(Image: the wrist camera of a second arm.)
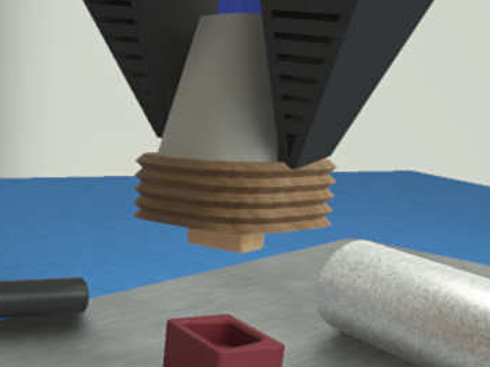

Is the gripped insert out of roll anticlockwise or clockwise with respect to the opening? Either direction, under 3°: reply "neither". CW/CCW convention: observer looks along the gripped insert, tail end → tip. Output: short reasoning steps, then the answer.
Across its tip, its midline runs from [202, 241] to [255, 251]
Matched to the opening, that would run from [209, 240] to [247, 251]
So it's rolled about 15° anticlockwise
So: Anticlockwise
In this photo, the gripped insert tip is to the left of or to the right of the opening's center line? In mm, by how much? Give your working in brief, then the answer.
Tip at [228, 245], opening at [223, 331]
Gap along the axis ≈ 27.9 mm
Pushed straight in, it lands at [218, 329]
Its miss has a component of 5.5 px to the left
Scale that way ≈ 3.11 px/mm
Offset = 5.5 / 3.11 = 1.8 mm
So: 1.8 mm left
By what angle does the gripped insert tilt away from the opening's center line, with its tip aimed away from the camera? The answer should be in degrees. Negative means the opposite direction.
-3
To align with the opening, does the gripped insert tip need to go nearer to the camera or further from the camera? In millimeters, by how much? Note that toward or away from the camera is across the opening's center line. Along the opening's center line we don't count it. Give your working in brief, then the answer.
Tip at [228, 245], opening at [223, 331]
Gap along the axis ≈ 27.9 mm
Pushed straight in, it lands at [218, 329]
Its miss has a component of 1.7 px further from the camera
Scale that way ≈ 0.94 px/mm
Offset = 1.7 / 0.94 = 1.8 mm
So: 1.8 mm nearer
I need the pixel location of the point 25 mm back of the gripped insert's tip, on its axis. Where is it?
[233, 165]
